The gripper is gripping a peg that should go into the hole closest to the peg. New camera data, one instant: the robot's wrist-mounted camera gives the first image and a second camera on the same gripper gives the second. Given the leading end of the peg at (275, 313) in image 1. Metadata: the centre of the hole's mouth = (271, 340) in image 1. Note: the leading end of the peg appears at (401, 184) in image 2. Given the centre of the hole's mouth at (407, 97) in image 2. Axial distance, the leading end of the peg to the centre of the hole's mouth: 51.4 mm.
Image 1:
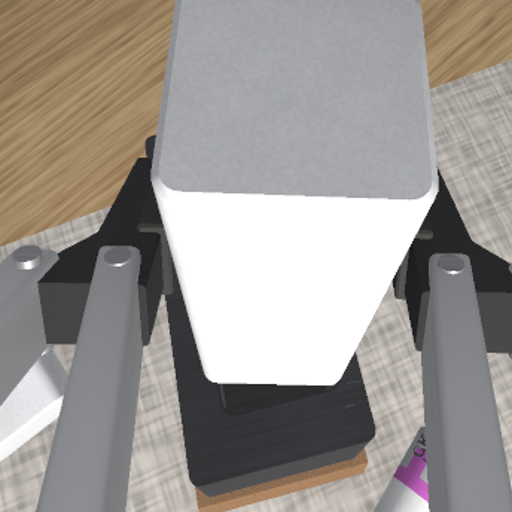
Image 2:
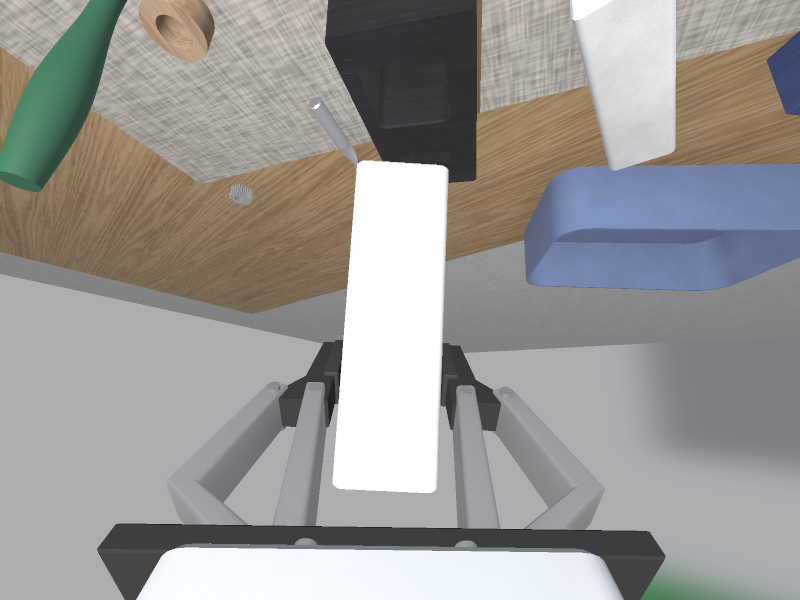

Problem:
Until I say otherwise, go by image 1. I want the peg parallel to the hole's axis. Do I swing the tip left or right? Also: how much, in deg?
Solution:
1° right
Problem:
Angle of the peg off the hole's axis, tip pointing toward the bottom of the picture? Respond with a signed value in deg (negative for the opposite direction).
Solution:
0
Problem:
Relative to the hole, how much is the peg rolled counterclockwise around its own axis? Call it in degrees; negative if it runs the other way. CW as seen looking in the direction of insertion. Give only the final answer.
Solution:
-14
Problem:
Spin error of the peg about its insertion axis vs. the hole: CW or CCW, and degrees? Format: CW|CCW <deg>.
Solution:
CW 14
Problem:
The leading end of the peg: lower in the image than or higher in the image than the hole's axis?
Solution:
Lower
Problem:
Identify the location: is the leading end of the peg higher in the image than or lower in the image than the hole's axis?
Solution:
Lower
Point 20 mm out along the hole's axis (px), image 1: (271, 326)
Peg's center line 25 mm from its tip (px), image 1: (277, 289)
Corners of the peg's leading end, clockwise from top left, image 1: (217, 249), (337, 253), (338, 382), (206, 379)
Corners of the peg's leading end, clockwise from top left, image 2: (358, 159), (447, 165), (435, 203), (365, 199)
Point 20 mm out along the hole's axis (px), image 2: (406, 132)
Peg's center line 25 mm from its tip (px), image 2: (399, 231)
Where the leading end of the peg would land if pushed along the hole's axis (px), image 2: (405, 92)
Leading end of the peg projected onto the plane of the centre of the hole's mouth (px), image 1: (273, 350)
